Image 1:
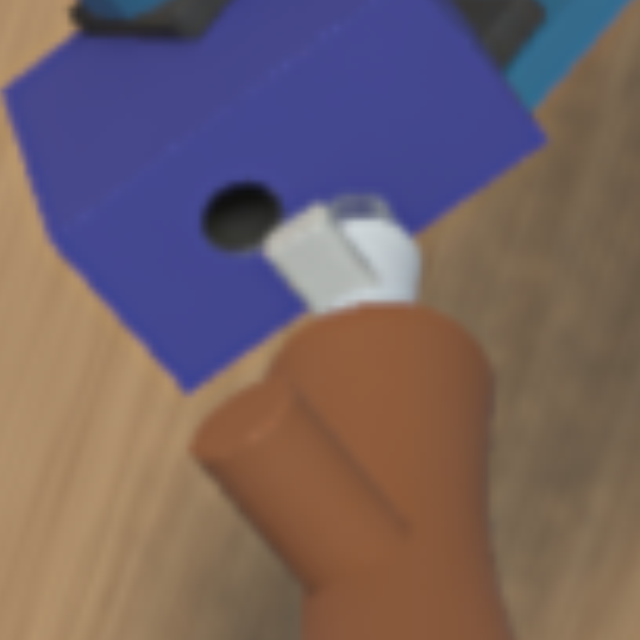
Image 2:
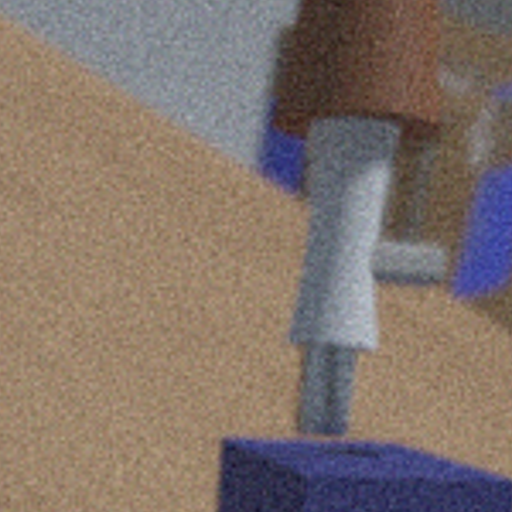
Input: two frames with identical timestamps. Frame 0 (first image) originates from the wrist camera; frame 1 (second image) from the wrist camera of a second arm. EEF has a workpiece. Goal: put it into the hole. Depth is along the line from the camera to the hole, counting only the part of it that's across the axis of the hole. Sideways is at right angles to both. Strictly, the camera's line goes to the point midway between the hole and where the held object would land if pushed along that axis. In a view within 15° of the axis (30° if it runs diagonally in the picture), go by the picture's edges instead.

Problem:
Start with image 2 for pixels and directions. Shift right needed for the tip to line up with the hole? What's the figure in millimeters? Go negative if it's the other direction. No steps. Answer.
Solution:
2.1

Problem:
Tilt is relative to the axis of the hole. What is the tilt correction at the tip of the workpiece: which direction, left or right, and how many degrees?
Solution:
Right, 2°

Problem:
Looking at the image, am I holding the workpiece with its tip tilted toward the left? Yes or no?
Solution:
Yes
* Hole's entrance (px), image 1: (242, 217)
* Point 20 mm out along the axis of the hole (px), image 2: (370, 169)
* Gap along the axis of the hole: 1.6 mm

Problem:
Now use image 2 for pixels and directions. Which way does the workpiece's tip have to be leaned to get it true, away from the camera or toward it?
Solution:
Away

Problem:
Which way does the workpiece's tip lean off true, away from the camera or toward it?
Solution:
Toward
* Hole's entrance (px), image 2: (350, 451)

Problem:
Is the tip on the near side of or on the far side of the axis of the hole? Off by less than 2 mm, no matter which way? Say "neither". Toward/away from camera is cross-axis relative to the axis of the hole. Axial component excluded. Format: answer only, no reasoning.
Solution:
Near side

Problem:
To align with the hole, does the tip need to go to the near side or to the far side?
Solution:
Far side
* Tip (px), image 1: (355, 222)
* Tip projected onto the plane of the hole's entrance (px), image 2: (318, 457)
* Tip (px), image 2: (319, 434)
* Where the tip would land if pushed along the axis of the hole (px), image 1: (349, 211)
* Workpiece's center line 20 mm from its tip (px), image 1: (375, 386)
